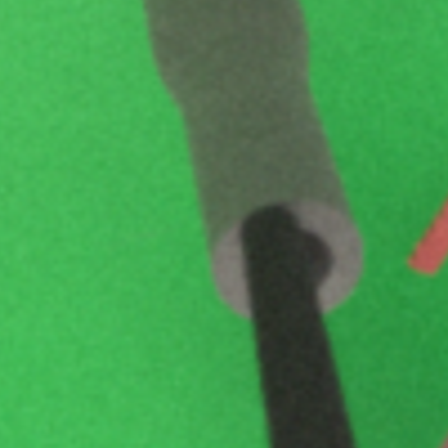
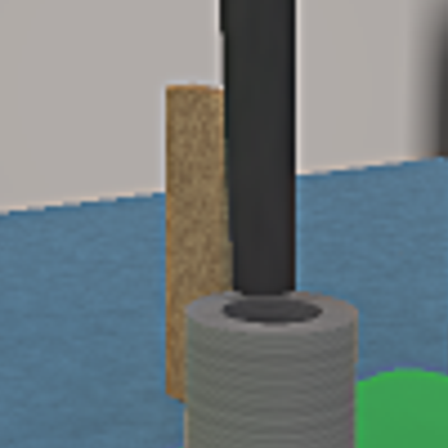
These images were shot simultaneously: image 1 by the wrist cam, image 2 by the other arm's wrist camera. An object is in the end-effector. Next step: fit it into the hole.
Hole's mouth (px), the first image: (288, 264)
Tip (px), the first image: (270, 230)
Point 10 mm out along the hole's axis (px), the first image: (304, 326)
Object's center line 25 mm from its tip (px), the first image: (304, 404)
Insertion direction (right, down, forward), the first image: [-0.17, -0.64, 0.75]
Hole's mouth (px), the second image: (271, 310)
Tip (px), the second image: (264, 288)
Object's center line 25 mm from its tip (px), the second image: (258, 18)
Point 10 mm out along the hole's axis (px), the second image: (273, 200)
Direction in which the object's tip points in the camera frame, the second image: [0.03, 0.99, 0.13]
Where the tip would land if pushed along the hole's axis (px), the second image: (264, 295)
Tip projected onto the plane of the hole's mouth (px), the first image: (269, 226)
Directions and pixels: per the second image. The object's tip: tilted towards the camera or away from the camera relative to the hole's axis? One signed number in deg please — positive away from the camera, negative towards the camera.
0
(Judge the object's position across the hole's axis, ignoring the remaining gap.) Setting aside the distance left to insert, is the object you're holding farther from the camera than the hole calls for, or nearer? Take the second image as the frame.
Farther
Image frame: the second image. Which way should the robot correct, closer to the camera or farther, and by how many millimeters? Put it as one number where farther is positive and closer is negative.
-5.2 mm
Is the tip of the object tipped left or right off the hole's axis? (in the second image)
Right
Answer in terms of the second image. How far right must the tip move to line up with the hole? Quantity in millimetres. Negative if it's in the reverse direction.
0.7
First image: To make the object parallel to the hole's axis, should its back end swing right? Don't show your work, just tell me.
Yes
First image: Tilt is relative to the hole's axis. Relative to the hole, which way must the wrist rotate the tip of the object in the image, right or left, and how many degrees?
Left, 2 degrees
